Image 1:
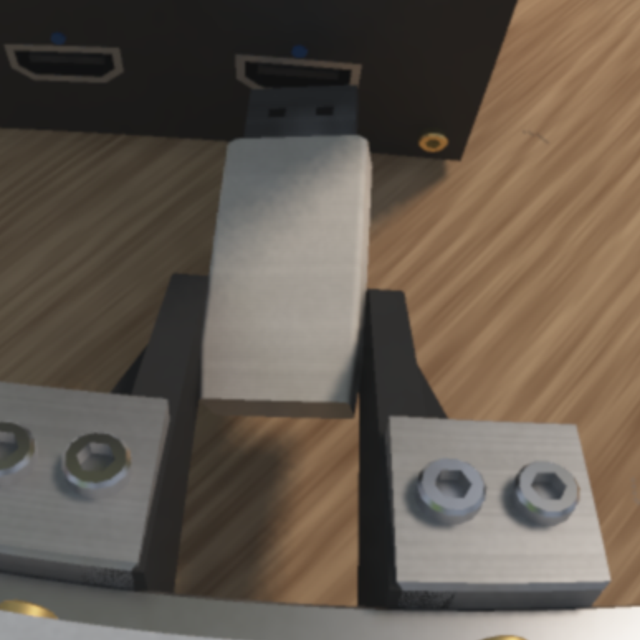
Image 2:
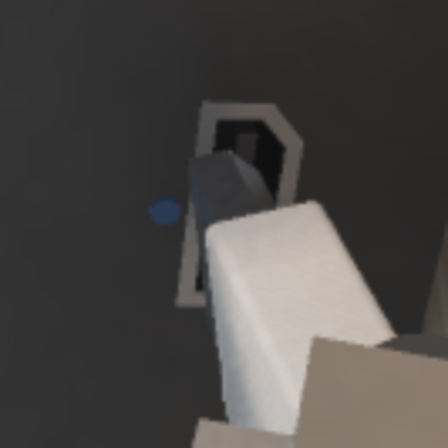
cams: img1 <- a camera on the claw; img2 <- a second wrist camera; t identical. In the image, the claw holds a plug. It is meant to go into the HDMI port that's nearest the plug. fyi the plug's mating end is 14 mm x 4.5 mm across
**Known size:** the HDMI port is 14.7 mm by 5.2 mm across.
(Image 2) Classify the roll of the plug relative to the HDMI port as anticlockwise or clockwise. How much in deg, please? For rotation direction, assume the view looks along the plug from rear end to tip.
12° anticlockwise
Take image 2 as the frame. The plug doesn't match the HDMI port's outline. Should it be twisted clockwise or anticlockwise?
clockwise
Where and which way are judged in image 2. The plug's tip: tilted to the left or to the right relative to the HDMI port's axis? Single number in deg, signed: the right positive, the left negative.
-3
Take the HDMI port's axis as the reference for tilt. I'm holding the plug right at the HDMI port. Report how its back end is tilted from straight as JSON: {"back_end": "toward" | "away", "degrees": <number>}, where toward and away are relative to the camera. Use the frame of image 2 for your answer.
{"back_end": "away", "degrees": 2}
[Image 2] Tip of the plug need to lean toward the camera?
No
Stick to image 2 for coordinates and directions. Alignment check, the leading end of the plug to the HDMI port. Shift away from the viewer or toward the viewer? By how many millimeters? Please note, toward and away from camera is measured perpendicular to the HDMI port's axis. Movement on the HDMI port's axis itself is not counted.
2.3 mm away
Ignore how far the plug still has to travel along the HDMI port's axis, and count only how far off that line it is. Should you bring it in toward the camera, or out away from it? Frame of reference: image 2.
Out away from it
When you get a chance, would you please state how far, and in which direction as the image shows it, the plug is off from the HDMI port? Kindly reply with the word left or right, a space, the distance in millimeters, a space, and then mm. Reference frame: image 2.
left 1.4 mm
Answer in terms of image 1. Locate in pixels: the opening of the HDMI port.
[297, 77]
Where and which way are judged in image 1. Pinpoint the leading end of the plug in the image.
[306, 96]
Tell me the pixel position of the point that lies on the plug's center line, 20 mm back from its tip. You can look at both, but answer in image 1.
[293, 228]
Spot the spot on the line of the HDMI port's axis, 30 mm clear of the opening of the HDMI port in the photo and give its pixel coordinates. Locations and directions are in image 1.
[280, 267]
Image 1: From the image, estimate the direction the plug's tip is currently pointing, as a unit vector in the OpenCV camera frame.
[0.06, -0.90, 0.43]
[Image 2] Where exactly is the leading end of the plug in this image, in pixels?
[229, 234]
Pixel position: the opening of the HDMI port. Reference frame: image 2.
[240, 208]
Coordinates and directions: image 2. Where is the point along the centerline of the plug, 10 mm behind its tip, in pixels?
[275, 325]
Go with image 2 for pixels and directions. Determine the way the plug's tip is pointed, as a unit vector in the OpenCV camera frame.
[-0.39, -0.66, 0.64]
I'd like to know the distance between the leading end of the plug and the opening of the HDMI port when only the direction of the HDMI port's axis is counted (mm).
5.3
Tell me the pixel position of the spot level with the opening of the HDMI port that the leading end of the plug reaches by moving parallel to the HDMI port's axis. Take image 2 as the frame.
[211, 191]
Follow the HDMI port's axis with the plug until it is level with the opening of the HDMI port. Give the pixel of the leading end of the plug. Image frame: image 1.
[308, 67]
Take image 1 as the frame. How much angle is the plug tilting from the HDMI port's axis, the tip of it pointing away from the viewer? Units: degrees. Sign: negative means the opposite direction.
-3
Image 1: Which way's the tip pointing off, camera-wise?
Toward the camera.
